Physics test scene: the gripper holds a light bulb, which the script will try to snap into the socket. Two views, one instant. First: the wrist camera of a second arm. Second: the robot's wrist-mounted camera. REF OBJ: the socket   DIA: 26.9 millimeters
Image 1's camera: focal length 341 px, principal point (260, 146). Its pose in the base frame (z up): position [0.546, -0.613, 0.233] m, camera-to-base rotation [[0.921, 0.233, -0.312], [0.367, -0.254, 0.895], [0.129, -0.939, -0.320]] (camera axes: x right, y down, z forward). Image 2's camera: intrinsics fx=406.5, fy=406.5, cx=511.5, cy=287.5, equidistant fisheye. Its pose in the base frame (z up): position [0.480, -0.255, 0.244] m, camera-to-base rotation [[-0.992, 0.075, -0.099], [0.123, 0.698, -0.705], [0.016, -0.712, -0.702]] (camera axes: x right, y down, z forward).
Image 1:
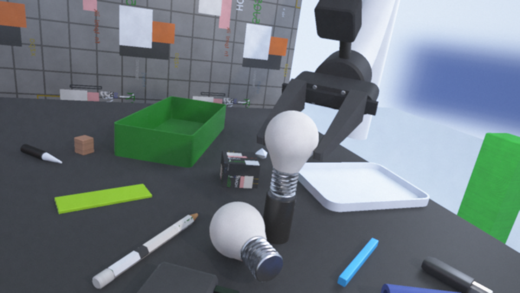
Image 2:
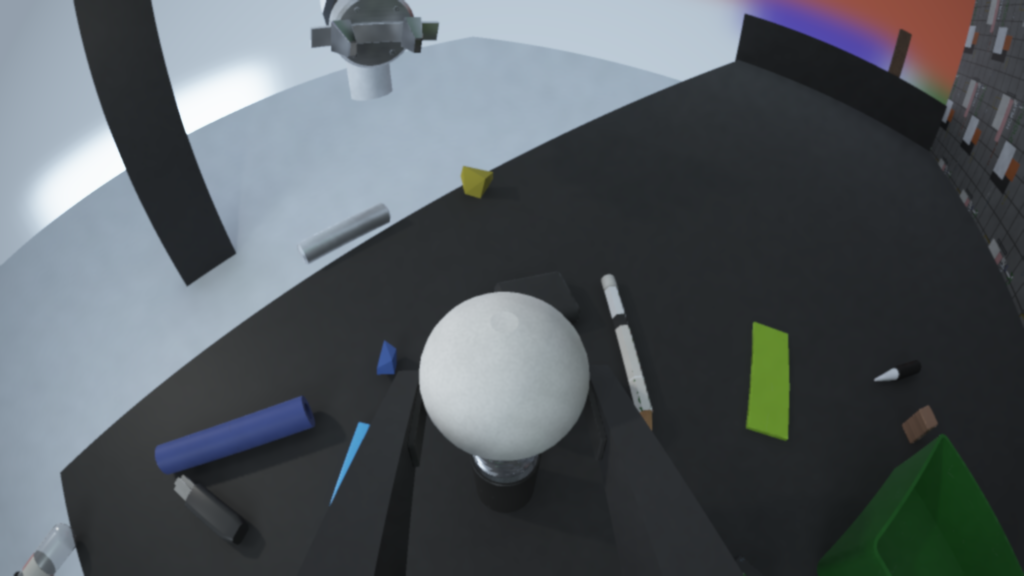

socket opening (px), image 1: (281, 194)
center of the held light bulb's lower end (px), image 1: (282, 192)
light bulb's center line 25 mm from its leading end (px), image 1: (286, 168)
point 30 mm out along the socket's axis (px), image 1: (286, 166)
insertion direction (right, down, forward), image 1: [-0.13, 0.94, 0.32]
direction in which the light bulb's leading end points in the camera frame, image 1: [-0.13, 0.94, 0.32]
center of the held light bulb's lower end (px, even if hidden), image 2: (504, 450)
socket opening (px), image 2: (505, 452)
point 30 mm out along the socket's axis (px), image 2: (505, 420)
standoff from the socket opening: 2.8 mm
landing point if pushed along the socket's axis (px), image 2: (504, 452)
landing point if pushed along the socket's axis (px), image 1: (281, 194)
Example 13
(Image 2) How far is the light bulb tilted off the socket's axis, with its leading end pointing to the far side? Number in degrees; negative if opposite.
0
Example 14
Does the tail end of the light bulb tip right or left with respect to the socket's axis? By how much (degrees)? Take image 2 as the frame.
0°
